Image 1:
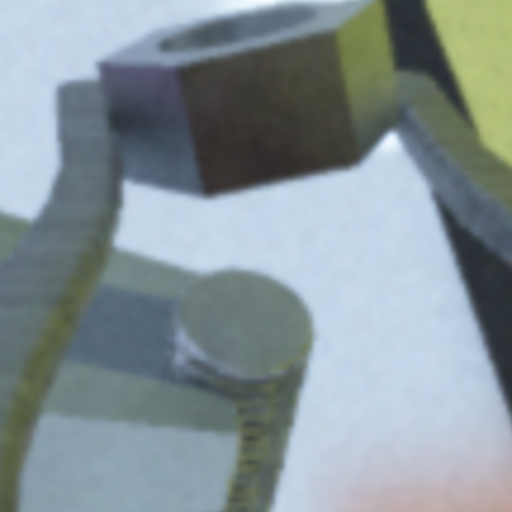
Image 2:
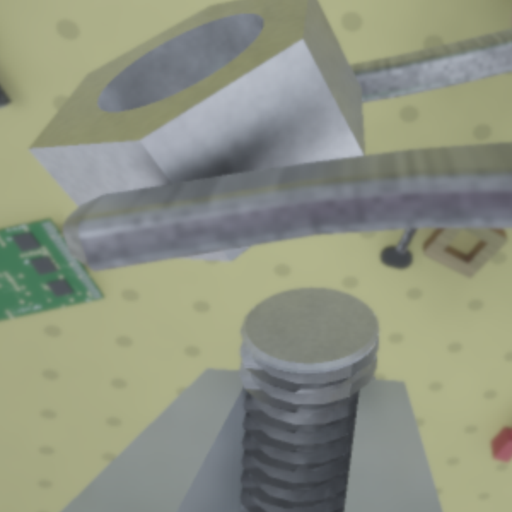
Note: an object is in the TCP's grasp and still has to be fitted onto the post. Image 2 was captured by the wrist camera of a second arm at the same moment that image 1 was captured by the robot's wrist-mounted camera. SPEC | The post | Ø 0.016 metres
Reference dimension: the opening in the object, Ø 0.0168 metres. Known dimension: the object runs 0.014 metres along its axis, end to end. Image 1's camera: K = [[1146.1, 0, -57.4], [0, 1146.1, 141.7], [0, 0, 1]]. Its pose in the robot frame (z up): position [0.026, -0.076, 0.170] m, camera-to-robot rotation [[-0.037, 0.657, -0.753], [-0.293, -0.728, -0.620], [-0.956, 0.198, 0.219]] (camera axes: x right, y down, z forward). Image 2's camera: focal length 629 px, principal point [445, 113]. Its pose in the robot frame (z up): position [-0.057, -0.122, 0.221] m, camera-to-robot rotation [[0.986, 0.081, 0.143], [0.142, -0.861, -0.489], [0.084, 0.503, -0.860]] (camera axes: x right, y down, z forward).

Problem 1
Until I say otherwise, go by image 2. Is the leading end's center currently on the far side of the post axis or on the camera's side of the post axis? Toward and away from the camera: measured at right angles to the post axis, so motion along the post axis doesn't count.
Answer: far side

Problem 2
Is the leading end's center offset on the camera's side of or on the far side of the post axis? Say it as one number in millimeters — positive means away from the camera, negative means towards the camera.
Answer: 1.6

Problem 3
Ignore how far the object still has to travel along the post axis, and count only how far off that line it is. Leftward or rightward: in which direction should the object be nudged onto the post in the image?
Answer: Rightward

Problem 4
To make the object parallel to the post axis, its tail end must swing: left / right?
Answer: right

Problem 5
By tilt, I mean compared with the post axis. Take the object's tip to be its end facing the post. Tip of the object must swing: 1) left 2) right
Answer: 1

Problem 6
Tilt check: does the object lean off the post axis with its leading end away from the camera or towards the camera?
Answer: away
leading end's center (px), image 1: [261, 152]
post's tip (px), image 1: [243, 316]
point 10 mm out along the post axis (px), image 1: [255, 255]
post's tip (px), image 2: [312, 321]
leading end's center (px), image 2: [252, 166]
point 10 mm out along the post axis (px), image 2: [317, 242]
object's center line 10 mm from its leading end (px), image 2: [202, 89]
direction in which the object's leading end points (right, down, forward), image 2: [0.33, 0.79, 0.51]
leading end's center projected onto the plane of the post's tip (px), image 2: [247, 315]
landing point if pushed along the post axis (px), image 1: [241, 268]
